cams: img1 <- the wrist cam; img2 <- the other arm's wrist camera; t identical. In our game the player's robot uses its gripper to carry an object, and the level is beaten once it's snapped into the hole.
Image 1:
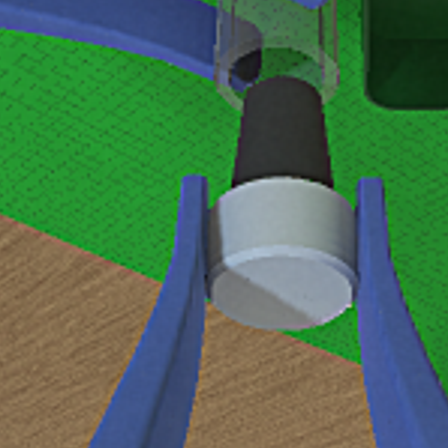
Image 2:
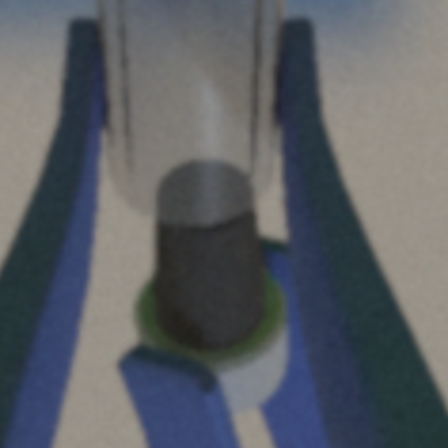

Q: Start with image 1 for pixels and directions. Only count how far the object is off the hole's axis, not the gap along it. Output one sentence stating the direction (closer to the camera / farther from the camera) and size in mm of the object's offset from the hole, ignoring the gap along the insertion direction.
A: The object is 1.4 mm closer to the camera.
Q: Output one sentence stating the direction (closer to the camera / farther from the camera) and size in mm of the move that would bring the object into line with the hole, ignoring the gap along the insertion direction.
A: Move it 1.4 mm farther from the camera.
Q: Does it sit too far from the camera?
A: No.
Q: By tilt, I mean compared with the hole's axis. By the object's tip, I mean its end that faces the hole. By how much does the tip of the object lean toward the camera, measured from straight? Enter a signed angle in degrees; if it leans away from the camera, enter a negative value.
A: -2°
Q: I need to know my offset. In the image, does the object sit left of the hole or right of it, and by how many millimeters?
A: Right of it, 1.1 mm
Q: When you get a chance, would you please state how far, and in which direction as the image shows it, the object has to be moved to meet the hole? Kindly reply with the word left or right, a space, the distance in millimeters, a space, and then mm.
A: left 1.1 mm
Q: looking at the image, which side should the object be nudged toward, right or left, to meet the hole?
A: left
